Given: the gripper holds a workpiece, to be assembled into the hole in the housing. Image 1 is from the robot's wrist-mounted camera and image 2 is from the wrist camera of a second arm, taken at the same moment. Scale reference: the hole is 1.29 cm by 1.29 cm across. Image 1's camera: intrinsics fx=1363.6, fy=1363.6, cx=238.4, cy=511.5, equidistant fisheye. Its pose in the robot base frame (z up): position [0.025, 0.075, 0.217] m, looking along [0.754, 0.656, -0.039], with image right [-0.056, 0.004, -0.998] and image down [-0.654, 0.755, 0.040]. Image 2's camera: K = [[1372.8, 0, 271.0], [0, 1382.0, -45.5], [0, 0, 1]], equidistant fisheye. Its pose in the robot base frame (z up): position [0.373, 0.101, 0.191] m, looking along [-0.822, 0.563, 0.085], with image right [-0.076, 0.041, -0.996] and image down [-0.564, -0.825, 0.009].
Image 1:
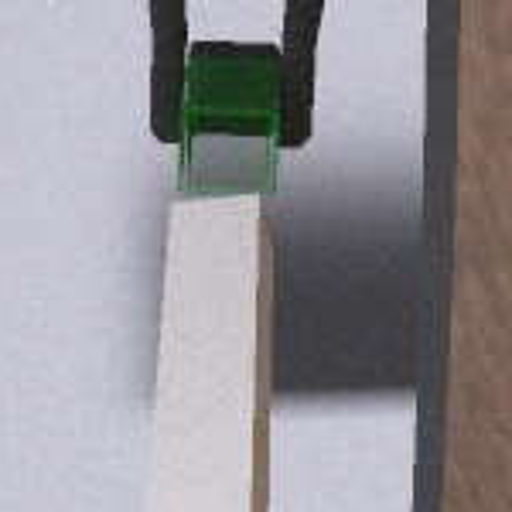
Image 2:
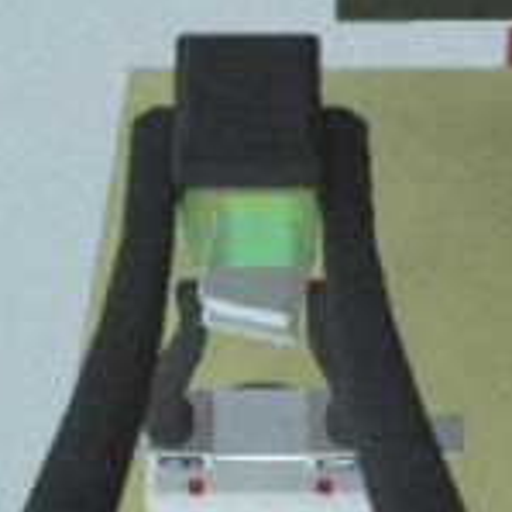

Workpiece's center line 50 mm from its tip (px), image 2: (256, 281)
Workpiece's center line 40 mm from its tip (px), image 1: (212, 456)
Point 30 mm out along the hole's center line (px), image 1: (223, 246)
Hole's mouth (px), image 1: (228, 152)
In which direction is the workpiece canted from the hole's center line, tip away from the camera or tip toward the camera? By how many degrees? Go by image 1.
Toward, 18°
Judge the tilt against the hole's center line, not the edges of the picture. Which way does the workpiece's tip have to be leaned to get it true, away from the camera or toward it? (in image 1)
Away
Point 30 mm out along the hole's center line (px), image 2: (253, 293)
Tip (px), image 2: (251, 261)
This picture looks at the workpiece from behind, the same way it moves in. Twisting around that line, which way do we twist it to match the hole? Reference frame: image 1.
Clockwise.
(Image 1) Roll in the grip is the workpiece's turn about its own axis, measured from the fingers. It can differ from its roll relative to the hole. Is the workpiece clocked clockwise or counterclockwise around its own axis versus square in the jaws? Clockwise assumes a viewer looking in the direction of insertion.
Counterclockwise
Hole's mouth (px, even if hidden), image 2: (251, 207)
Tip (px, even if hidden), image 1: (223, 226)
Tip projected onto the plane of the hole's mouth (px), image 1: (227, 160)
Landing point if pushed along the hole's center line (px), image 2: (249, 196)
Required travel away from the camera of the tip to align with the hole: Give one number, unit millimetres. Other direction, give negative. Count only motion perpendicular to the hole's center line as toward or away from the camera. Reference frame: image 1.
-2
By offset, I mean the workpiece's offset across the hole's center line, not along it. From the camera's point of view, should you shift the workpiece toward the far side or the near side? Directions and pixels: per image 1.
The near side
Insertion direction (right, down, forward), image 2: [0.00, -0.56, -0.83]
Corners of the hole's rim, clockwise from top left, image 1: (188, 113), (271, 116), (267, 189), (187, 186)
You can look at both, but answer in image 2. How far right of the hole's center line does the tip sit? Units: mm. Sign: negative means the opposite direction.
0
